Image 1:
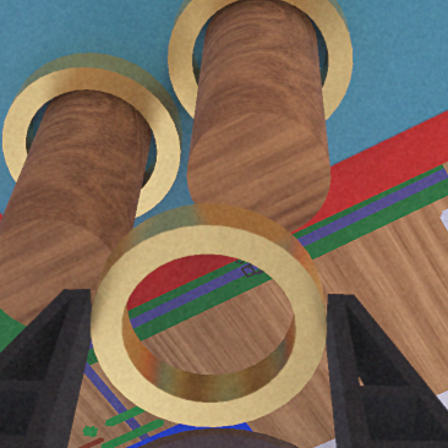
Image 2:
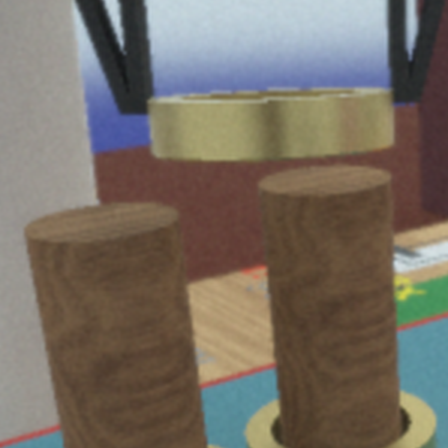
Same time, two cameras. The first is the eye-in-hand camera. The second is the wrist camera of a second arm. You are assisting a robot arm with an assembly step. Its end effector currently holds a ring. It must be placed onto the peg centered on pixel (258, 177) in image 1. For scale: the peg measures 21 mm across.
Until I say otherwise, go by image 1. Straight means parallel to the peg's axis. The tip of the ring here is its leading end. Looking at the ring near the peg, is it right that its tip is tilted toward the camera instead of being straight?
No

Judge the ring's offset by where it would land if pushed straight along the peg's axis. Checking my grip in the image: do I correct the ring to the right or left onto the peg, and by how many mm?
Right, 6 mm

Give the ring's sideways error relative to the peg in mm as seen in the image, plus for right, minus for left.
-6 mm

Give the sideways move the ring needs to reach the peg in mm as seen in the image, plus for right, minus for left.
+6 mm

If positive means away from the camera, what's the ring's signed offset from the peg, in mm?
+17 mm
